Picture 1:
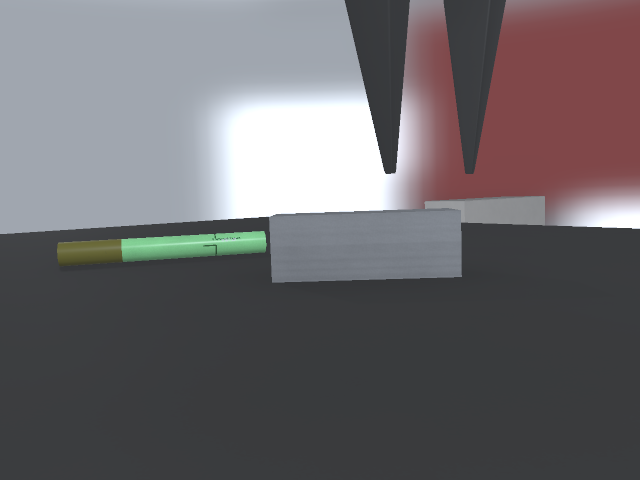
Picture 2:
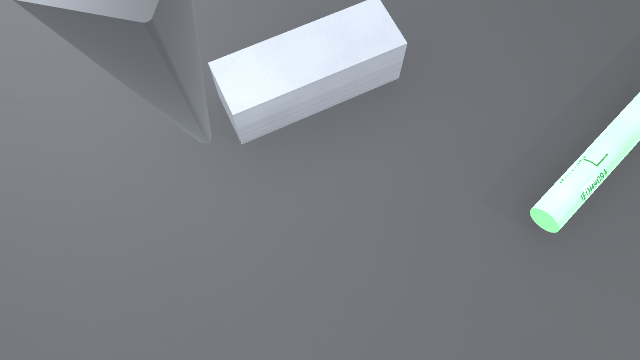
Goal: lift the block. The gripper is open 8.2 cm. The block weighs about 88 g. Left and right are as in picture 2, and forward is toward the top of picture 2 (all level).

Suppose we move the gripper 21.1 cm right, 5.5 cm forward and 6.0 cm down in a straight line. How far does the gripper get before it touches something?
About 19.3 cm
